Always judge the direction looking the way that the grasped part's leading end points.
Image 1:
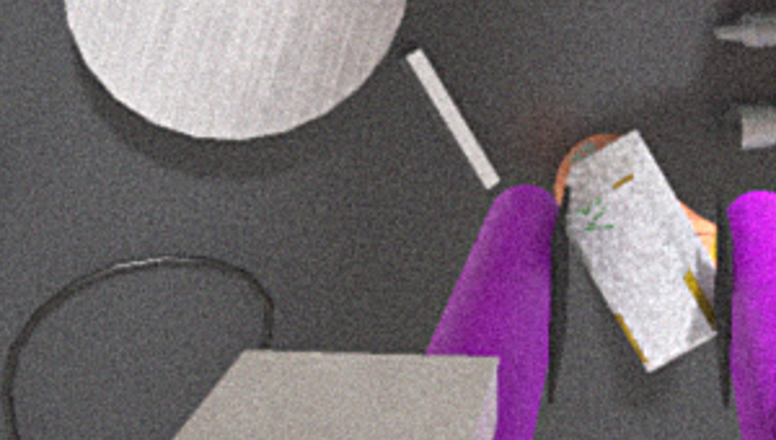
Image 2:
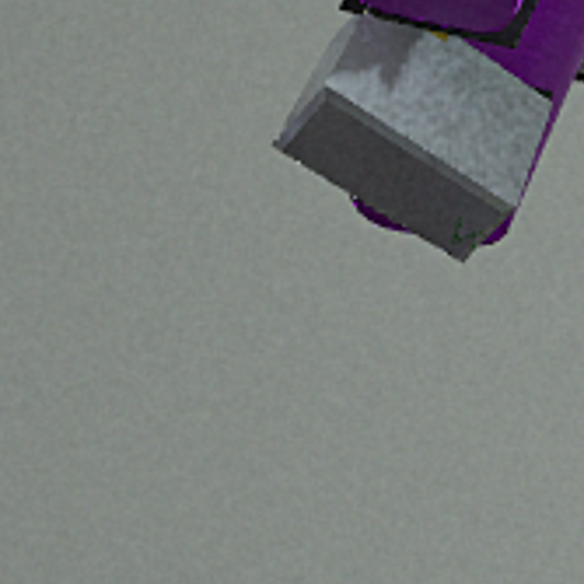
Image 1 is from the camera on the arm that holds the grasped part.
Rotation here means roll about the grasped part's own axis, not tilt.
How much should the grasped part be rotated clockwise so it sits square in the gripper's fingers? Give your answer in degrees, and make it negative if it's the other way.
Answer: 31
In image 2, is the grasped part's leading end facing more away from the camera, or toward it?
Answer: Toward
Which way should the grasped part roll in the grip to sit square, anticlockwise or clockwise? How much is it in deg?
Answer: 31° clockwise
